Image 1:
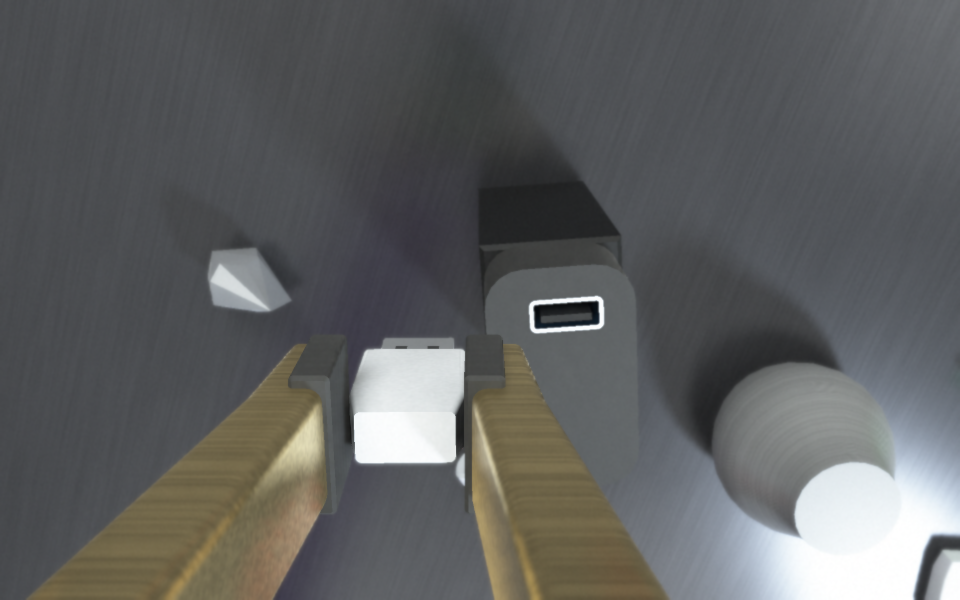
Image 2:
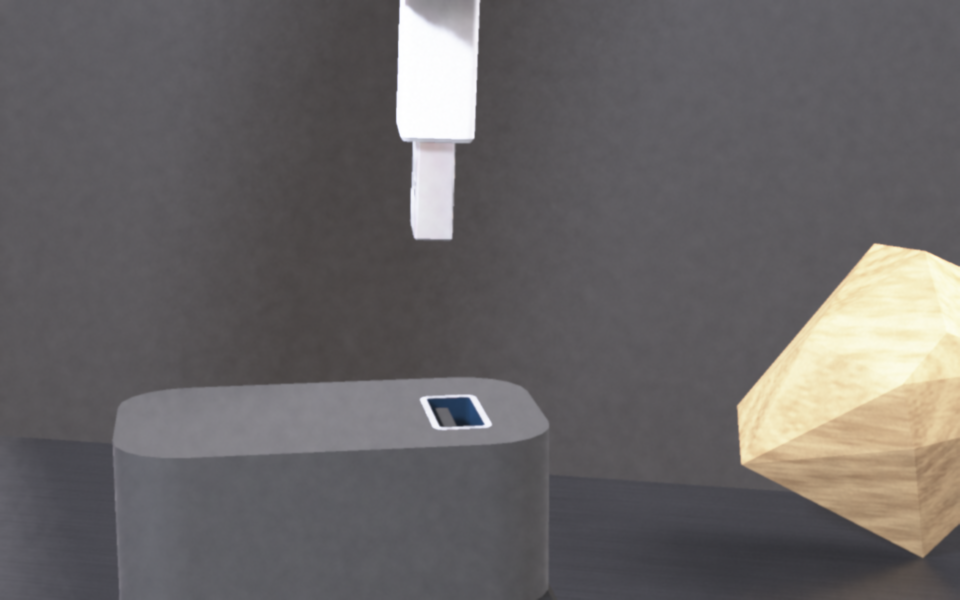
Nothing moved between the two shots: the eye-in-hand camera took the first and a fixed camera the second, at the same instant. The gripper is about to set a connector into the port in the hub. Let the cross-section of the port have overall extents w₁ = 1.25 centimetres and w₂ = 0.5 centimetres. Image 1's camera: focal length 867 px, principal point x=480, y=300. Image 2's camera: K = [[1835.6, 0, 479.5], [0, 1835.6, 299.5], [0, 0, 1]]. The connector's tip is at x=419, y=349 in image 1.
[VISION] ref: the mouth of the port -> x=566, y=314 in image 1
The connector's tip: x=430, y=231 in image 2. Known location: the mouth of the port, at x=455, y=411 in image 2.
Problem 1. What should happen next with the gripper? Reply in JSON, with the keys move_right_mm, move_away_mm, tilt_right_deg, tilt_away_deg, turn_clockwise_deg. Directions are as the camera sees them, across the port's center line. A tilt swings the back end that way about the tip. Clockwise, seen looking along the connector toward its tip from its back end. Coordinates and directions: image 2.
{"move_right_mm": 2.7, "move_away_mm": -26.7, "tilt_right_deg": -2, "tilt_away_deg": 1, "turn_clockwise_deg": -4}
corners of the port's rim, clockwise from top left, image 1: x=532, y=304, x=599, y=299, x=600, y=324, x=534, y=329
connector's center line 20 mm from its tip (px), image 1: x=412, y=391
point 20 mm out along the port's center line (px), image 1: x=578, y=352
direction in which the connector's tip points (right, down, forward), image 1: [-0.02, -0.26, 0.97]
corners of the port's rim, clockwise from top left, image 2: x=425, y=398, x=469, y=396, x=486, y=426, x=439, y=428
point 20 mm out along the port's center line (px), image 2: x=454, y=232
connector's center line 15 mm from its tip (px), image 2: x=434, y=109
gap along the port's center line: 1.6 cm
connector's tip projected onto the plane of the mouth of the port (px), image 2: x=431, y=355
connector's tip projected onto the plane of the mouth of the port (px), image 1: x=424, y=321
